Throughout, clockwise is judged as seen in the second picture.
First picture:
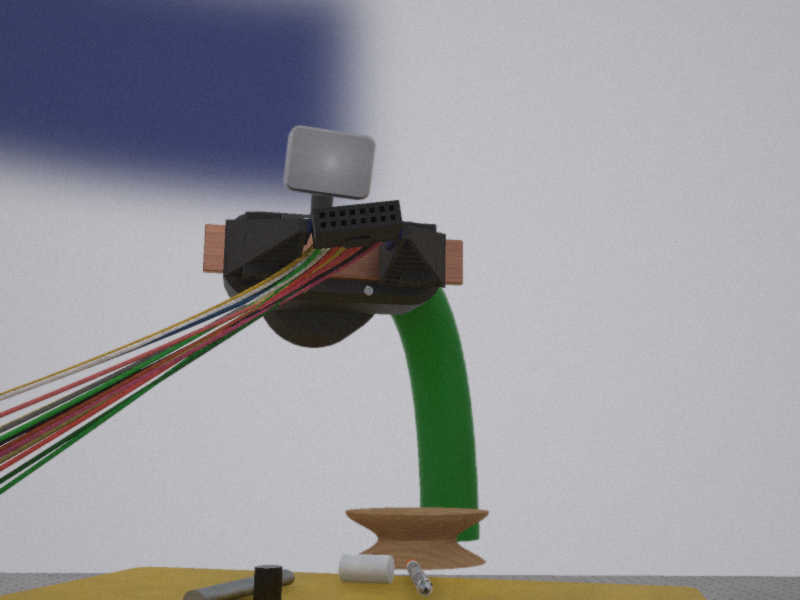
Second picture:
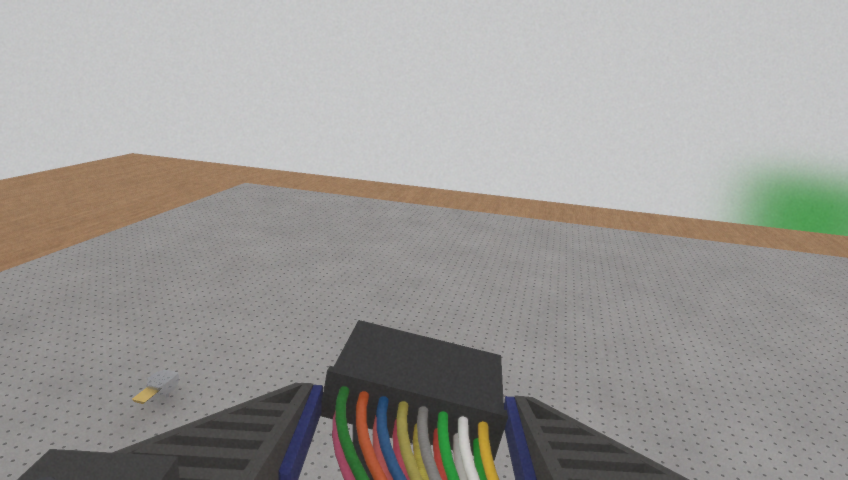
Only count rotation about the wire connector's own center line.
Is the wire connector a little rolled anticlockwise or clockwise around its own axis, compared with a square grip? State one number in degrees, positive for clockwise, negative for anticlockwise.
9
